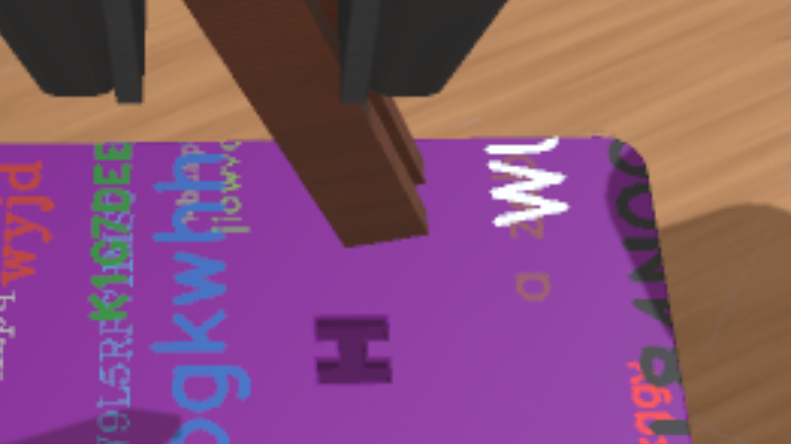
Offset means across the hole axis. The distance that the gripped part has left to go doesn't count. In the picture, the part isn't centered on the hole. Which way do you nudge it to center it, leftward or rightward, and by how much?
Leftward, 0.7 mm
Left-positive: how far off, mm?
-0.7 mm
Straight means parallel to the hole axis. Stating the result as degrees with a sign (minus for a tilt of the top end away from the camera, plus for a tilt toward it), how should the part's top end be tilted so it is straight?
-5°
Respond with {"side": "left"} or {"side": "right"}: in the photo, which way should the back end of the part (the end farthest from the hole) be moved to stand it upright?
{"side": "right"}
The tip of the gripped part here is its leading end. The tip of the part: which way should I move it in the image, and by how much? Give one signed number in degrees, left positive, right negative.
19°
